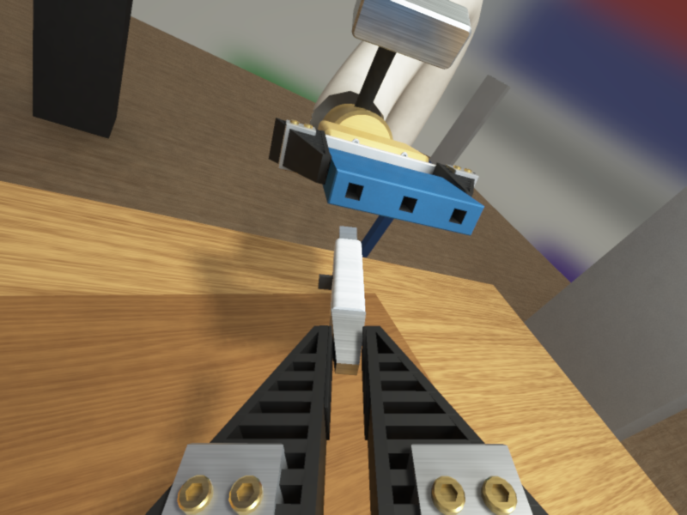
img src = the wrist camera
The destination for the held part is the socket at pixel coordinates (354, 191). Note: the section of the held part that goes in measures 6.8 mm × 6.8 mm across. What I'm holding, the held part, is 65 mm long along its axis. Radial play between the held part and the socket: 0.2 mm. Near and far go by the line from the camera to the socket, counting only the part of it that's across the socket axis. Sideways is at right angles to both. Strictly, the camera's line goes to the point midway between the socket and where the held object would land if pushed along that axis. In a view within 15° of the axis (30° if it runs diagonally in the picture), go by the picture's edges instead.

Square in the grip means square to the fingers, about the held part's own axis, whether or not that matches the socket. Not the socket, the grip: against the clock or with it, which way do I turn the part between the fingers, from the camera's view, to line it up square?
against
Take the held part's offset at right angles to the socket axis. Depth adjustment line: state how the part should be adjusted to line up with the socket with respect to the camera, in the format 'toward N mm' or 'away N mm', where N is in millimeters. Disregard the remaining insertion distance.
toward 7 mm
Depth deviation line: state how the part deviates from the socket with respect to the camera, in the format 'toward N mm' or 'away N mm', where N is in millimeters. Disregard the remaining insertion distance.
away 7 mm
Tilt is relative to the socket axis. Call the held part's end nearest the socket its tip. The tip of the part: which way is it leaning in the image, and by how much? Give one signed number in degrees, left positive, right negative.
-10.3°
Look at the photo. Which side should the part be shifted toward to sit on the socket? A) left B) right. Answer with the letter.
B
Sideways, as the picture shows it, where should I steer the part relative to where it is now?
Further right
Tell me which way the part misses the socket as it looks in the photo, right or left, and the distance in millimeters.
Left, 10 millimeters
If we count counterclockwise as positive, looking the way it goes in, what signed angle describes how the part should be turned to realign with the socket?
-9.4°
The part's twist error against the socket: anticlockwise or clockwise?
The twist error is anticlockwise.
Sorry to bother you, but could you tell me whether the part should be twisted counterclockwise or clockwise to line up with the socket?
Clockwise
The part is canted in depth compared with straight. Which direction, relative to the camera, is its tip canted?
Toward the camera
